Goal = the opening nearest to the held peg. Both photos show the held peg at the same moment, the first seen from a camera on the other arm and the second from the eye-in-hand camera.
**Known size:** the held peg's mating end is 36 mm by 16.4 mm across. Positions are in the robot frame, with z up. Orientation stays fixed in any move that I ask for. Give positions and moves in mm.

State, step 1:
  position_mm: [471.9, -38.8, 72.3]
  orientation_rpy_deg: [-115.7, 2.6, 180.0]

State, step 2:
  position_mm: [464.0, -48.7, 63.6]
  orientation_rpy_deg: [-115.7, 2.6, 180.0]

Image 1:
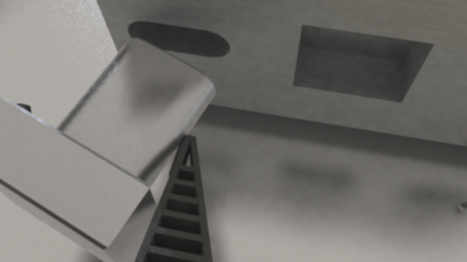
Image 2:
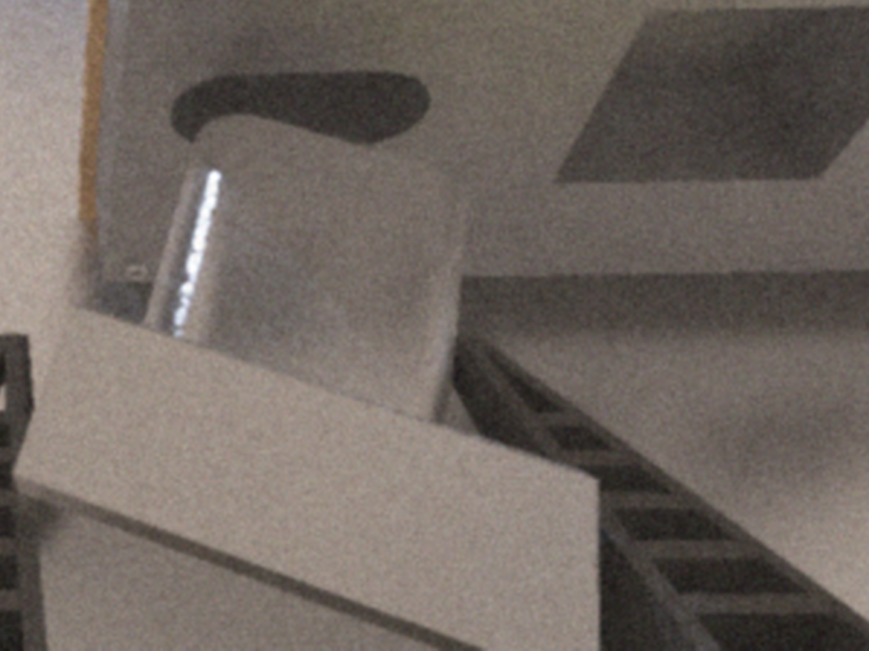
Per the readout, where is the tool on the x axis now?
464.0 mm

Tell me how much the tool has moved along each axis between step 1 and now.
[-7.9, -9.9, -8.7]
